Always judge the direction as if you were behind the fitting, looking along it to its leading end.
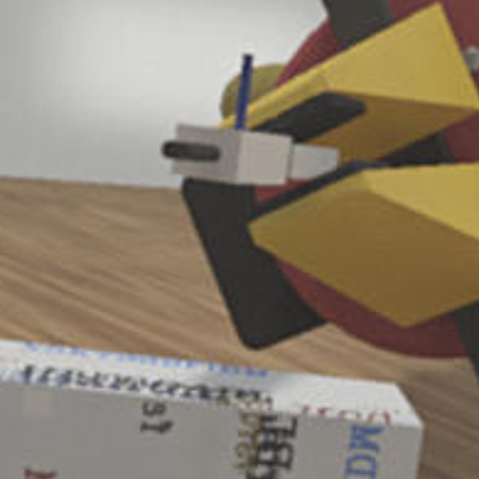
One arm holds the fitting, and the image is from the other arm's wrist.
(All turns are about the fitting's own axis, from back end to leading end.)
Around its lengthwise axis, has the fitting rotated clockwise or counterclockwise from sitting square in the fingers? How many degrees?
counterclockwise, 31°
